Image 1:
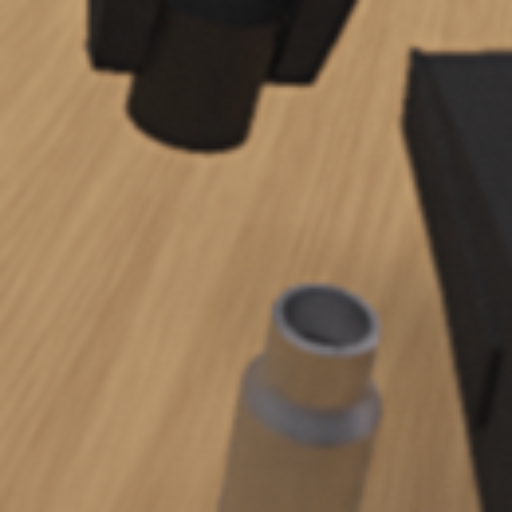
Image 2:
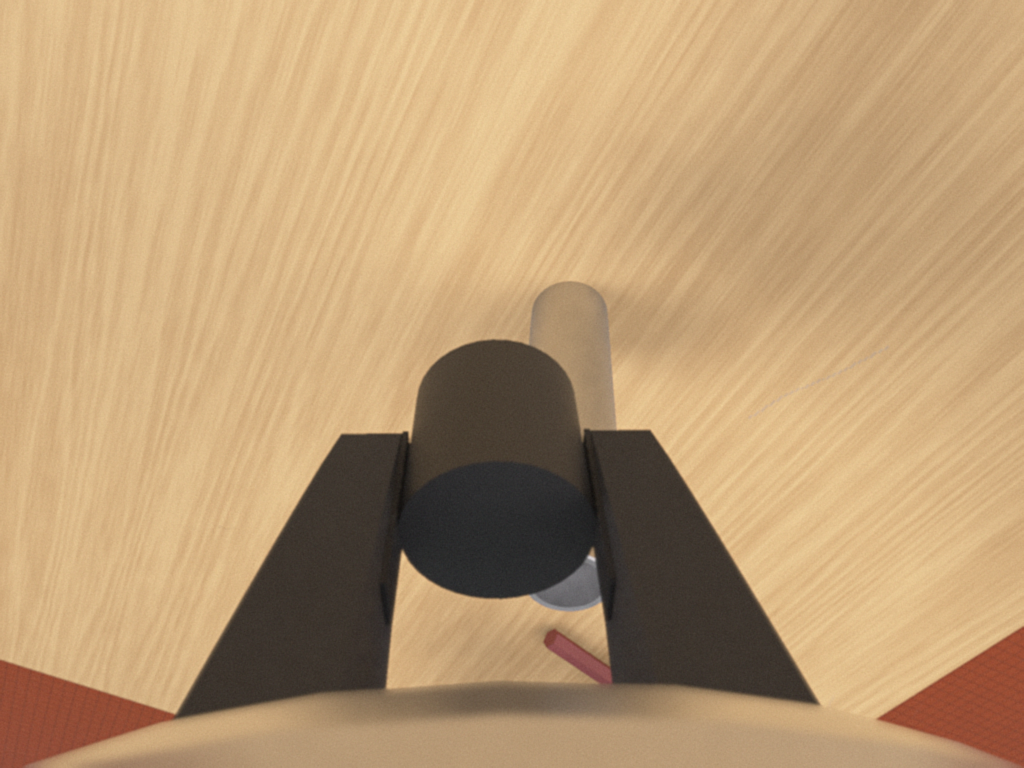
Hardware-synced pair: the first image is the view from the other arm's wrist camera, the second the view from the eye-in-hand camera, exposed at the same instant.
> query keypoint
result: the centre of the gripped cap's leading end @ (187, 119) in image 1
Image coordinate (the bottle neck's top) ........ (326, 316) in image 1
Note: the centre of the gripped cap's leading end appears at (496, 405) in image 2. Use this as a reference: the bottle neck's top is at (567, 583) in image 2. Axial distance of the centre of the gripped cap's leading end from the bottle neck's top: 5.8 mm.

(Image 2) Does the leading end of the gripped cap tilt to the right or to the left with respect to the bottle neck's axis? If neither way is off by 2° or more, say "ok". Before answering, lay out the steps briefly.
Leading end at (496, 405)
20 mm back along its center line: (497, 516)
If it were straight, that would be at (480, 516)
The difference has a component of 17.2 px to the right
At about 9.2 px/mm, that's 17.2 / 9.2 = 1.9 mm
Its tail end leans asin(1.9 / 20) = 5° that way, so its leading end points to the left
So: left
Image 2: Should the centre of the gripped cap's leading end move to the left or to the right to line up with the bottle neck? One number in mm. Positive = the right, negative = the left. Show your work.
Leading end at (496, 405), bottle neck at (567, 583)
Gap along the axis ≈ 5.8 mm
Pushed straight on, it lands at (499, 379)
Its miss has a component of 78.3 px to the left
Scale that way ≈ 6.5 px/mm
Offset = 78.3 / 6.5 = 12.0 mm
So: 12.0
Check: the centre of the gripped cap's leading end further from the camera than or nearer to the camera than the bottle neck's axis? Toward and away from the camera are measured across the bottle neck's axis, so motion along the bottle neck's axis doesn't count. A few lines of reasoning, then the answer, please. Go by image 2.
Image 2: leading end at (496, 405), bottle neck at (567, 583)
Image 1: leading end at (187, 119), bottle neck at (326, 316)
Let g be the gap along the axis, d the offset away from image 2's camera, and s the offset to the right in image 2
s ≈ -12.0 mm
In image 2 it looks -22.3 mm out along the axis: 0.77 g + 0.63 d + 0.04 s = -22.3
In image 1 it looks 25.1 mm out along the axis: 0.78 g - 0.57 d + 0.25 s = 25.1
Solving: g = 5.7 mm, d = -41.6 mm
So: nearer
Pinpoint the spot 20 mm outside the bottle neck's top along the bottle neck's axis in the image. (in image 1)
(351, 198)
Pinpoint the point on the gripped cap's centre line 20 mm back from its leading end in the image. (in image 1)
(214, 10)
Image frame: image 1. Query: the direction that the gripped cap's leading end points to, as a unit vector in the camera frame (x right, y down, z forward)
[-0.20, 0.89, 0.41]
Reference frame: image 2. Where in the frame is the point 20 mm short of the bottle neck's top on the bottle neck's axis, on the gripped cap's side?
(566, 692)
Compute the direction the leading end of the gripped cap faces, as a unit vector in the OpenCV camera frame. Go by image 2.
[-0.03, -0.58, 0.82]
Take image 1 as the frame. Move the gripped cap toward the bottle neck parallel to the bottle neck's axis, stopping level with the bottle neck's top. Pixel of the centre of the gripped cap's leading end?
(183, 149)
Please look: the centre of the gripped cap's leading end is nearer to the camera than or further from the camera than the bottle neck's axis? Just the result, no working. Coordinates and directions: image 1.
further
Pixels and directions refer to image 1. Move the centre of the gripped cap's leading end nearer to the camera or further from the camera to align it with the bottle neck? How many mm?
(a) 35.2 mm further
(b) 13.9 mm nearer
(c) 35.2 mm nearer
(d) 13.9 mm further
c
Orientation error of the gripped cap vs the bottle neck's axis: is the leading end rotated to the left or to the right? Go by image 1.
left
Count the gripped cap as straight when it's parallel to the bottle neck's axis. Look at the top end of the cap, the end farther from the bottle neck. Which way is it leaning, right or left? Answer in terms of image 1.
Right
